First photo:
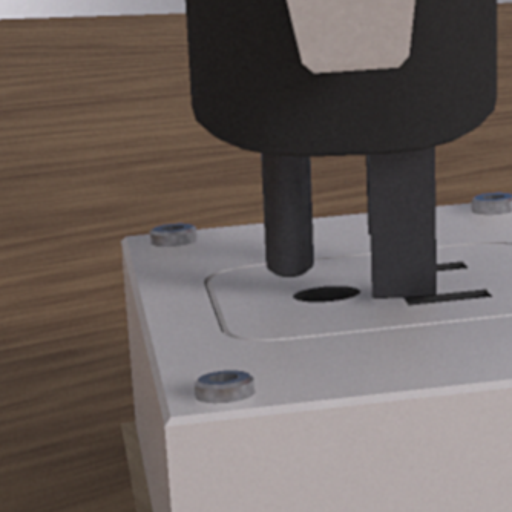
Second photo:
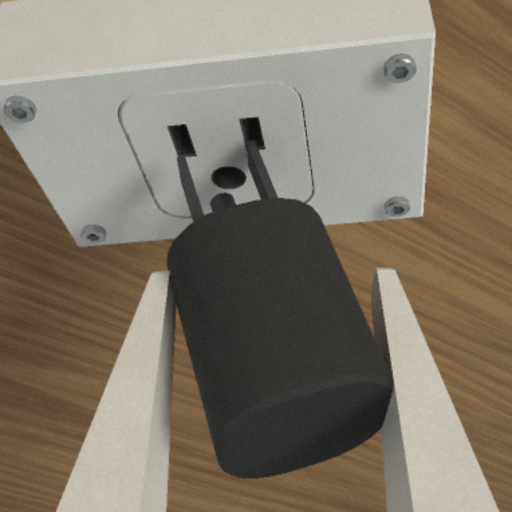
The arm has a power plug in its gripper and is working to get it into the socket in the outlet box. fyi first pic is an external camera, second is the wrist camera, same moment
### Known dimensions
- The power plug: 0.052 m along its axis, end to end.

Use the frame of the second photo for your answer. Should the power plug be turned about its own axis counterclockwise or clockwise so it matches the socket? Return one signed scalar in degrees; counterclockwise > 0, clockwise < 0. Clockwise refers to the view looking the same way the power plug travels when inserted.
7.2

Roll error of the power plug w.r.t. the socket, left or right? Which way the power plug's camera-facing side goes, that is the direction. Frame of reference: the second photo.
right

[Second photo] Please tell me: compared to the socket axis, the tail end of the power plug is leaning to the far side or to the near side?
near side

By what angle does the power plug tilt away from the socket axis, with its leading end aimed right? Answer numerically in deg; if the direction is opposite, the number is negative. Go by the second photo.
-16.0

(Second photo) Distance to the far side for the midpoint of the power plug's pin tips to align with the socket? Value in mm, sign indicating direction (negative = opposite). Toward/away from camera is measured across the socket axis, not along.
-3.5
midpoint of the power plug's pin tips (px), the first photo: [349, 265]
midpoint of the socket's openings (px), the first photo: [385, 288]
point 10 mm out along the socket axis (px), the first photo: [379, 189]
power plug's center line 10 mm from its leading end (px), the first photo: [347, 176]
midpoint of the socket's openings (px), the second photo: [222, 157]
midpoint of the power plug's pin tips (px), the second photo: [218, 178]
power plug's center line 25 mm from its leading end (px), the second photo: [256, 285]
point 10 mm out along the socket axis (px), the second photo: [221, 199]
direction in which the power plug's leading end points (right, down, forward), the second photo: [-0.30, -0.77, 0.56]
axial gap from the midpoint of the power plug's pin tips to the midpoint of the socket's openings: 2.3 mm
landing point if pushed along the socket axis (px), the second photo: [219, 169]
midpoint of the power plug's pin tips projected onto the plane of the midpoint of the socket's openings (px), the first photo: [351, 288]

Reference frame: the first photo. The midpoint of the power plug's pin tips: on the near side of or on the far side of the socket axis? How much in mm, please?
0.9 mm to the far side

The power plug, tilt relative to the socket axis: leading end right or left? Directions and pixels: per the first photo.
left

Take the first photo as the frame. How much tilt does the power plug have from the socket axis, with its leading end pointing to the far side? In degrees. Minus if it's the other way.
16.2

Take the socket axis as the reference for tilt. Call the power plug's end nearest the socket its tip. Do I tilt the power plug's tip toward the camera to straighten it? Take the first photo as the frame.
Yes.
